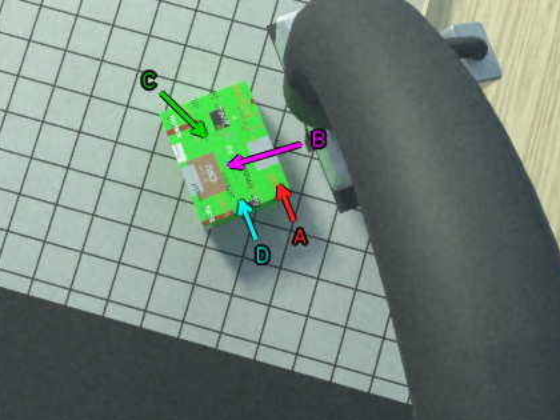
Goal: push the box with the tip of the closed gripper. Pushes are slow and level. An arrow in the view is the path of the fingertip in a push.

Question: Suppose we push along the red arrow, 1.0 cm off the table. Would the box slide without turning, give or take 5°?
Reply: No.

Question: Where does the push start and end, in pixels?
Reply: From (293, 219) to (280, 186)
